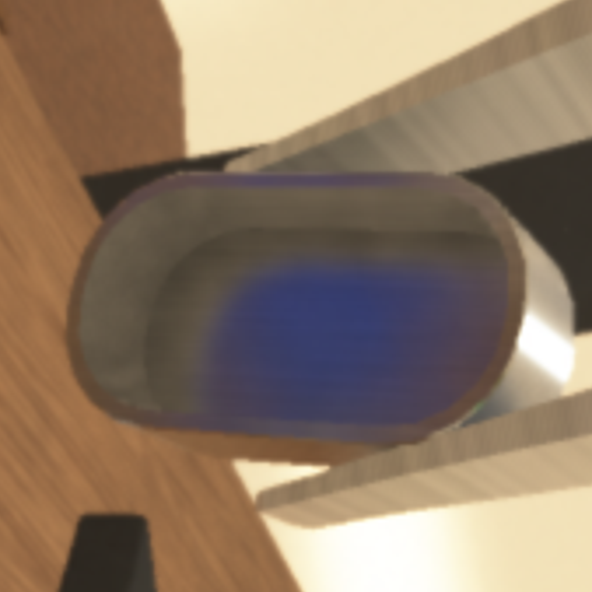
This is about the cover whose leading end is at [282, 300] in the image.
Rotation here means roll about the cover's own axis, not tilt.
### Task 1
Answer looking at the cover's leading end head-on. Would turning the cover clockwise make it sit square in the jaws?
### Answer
no
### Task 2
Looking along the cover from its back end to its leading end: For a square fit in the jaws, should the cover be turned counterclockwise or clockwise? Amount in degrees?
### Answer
clockwise, 18.2 degrees
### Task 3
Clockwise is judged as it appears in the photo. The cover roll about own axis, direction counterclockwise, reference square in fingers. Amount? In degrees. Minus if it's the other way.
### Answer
-18.2
